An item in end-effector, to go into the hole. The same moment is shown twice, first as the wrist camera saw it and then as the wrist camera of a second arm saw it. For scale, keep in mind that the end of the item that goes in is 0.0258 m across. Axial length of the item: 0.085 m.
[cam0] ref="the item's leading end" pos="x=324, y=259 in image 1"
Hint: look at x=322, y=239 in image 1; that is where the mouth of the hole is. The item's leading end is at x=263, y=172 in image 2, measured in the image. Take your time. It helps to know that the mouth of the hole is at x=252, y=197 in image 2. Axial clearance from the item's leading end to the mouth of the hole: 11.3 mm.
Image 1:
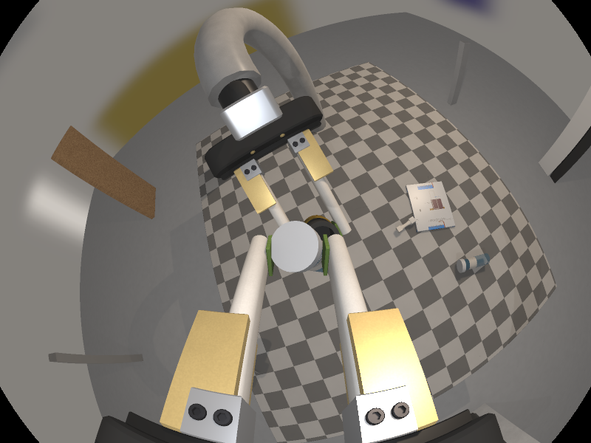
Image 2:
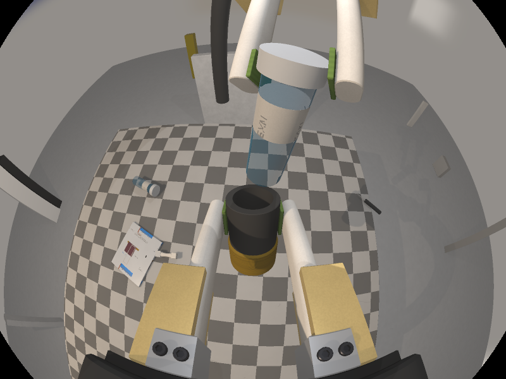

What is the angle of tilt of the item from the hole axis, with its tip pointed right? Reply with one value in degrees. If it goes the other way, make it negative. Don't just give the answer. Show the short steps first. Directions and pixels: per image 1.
Tip at x=324, y=259
50 mm back along its center line: x=309, y=253
If it were straight, that would be at x=332, y=277
The difference has a component of 22.7 px left
At about 1.34 px/mm, that's 22.7 / 1.34 = 16.9 mm
Its tail end leans asin(16.9 / 50) = 20° that way, so its tip points right
Answer: +20
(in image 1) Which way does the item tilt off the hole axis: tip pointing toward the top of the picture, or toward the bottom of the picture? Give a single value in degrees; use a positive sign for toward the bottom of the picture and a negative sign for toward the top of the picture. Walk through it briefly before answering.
Tip at x=324, y=259
50 mm back along its center line: x=309, y=253
If it were straight, that would be at x=332, y=277
The difference has a component of 22.4 px toward the top of the picture
At about 1.28 px/mm, that's 22.4 / 1.28 = 17.5 mm
Its tail end leans asin(17.5 / 50) = 20° that way, so its tip points toward the bottom of the picture
Answer: +20
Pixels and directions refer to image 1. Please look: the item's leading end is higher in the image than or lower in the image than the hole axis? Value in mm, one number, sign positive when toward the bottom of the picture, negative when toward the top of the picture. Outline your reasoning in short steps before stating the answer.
Tip at x=324, y=259, hole at x=322, y=239
Gap along the axis ≈ 11.3 mm
Pushed straight in, it lands at x=322, y=256
Its miss has a component of 16.6 px toward the bottom of the picture
Scale that way ≈ 0.96 px/mm
Offset = 16.6 / 0.96 = 17.3 mm
Answer: +17.3
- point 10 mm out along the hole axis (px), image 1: x=323, y=241
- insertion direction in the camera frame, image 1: [0.01, -0.10, 0.99]
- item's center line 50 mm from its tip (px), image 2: x=279, y=115
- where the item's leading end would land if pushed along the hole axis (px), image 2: x=263, y=186
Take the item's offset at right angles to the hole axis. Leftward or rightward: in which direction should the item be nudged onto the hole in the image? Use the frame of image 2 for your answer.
Leftward
